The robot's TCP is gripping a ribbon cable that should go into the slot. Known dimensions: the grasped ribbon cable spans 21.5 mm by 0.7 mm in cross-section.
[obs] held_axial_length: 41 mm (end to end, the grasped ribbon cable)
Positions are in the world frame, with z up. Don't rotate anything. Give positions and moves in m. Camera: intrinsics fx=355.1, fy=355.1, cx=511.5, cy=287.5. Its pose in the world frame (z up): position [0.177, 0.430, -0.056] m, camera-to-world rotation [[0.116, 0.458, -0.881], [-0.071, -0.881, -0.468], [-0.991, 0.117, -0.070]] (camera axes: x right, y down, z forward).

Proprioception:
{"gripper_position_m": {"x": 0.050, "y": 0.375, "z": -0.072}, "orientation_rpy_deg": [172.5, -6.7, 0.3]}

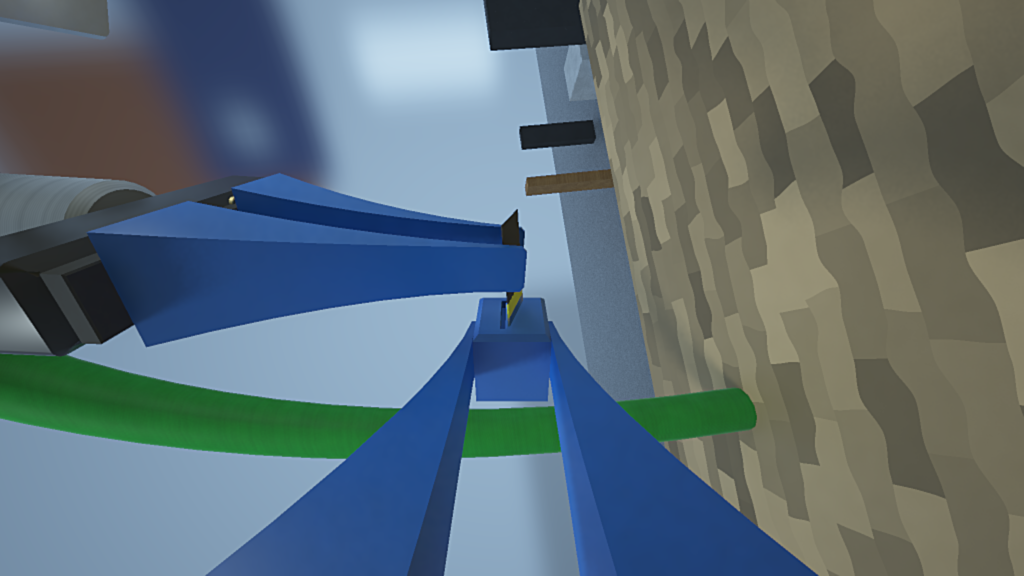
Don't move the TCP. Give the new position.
{"x": 0.050, "y": 0.375, "z": -0.072}
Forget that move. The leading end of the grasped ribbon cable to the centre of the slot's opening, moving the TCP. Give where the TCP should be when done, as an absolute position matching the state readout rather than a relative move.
{"x": 0.048, "y": 0.374, "z": -0.067}
